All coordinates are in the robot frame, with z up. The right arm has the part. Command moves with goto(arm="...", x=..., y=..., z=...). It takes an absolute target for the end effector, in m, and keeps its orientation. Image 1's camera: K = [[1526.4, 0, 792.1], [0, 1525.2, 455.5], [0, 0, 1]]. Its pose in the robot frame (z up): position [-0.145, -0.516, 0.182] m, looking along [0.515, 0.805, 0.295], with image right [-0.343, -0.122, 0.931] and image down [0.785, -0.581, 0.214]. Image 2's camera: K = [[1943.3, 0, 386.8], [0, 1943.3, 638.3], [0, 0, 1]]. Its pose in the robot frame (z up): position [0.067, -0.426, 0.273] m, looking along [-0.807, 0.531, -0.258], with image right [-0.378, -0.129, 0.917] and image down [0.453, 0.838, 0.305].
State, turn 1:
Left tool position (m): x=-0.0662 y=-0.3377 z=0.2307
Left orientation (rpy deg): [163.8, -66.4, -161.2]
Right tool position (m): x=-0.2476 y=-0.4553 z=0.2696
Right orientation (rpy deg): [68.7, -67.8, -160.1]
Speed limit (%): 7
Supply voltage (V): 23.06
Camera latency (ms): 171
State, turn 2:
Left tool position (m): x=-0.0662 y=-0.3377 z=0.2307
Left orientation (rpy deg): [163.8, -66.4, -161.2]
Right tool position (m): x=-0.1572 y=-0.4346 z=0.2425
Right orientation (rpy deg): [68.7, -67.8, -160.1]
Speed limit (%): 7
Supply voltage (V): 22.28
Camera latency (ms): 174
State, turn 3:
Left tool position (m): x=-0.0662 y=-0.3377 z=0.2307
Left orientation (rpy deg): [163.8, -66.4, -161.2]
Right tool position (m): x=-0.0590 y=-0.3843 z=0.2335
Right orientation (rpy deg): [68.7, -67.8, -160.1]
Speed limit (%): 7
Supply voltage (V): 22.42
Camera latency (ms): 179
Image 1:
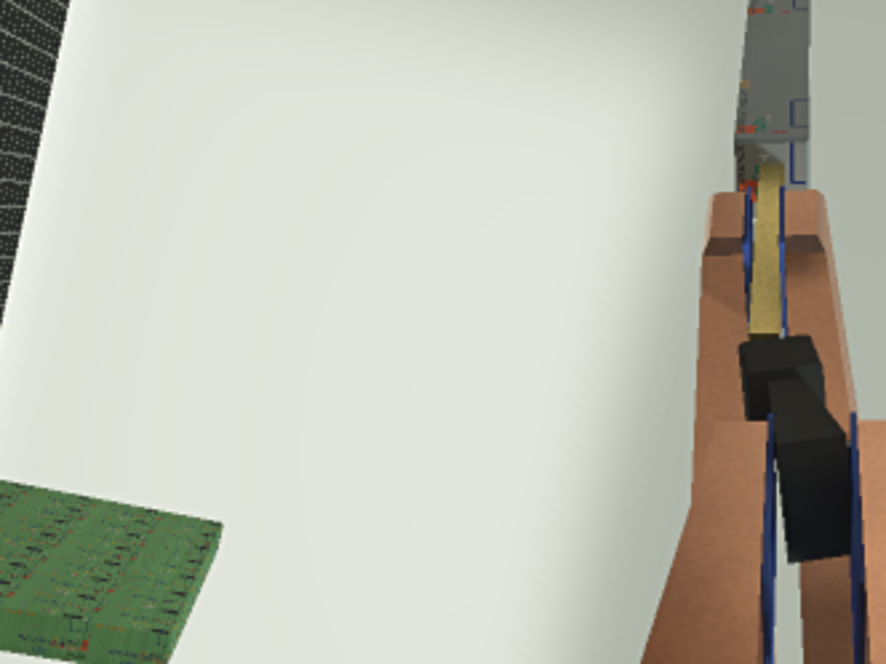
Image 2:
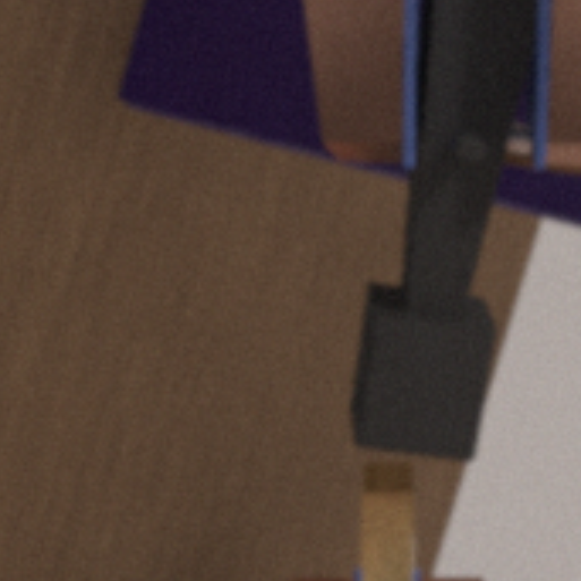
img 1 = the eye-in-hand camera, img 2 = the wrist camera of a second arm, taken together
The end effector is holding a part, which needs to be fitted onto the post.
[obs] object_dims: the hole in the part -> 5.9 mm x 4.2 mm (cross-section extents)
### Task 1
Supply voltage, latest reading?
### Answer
22.42 V
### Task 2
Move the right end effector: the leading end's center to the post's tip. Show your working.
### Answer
Now at x=-0.0590 y=-0.3843 z=0.2335
Move by x=-0.0005 y=0.0042 z=-0.0014
x: -0.0590 - 0.0005 = -0.0595
y: -0.3843 + 0.0042 = -0.3801
z: 0.2335 - 0.0014 = 0.2321
So: goto(arm="right", x=-0.0595, y=-0.3801, z=0.2321)
